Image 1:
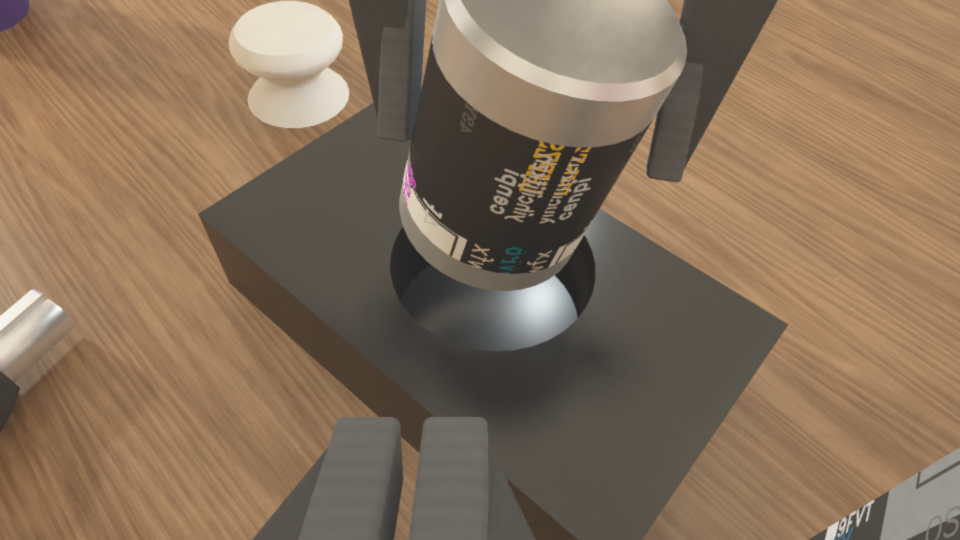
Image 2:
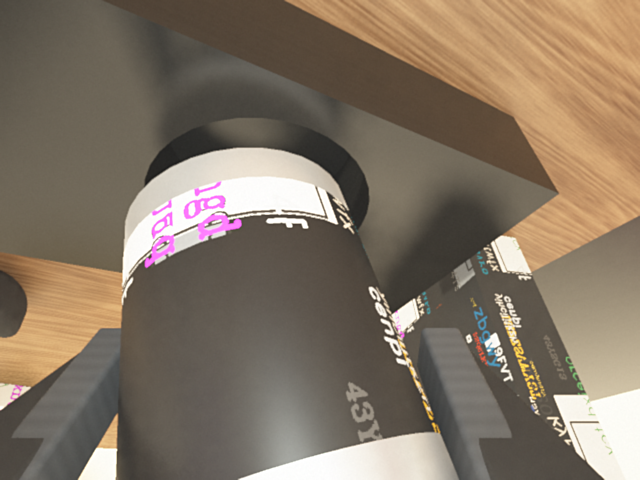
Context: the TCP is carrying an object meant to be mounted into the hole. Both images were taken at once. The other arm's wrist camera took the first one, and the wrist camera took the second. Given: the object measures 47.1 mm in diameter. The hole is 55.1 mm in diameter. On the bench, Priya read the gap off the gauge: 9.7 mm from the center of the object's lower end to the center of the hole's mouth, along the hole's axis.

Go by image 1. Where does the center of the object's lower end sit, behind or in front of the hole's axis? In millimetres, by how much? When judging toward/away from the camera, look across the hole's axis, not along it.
behind, 6.5 mm
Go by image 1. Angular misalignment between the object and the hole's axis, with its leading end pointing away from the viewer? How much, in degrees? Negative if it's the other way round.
+2.0
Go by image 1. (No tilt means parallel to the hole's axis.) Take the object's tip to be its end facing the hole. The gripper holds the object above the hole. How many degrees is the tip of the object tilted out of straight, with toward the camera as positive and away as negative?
-2.0°
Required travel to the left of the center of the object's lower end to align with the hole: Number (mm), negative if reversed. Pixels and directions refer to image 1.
-2.3
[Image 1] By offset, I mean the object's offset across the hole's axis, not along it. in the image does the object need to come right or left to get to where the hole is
right
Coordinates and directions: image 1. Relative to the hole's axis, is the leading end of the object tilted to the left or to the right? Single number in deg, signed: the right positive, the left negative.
-11.0
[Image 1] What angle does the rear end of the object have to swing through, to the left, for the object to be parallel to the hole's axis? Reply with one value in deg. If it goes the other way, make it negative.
+11.0
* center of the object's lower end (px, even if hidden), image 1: [488, 218]
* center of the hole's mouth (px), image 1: [493, 261]
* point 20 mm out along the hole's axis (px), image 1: [498, 211]
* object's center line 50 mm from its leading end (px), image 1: [547, 65]
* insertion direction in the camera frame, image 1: [-0.04, 0.60, 0.80]
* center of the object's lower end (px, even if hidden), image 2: [241, 225]
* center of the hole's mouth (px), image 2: [261, 210]
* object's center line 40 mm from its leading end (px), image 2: [276, 407]
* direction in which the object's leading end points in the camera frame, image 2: [-0.26, -0.78, 0.57]
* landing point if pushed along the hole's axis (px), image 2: [243, 194]
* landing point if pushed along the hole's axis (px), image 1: [486, 242]
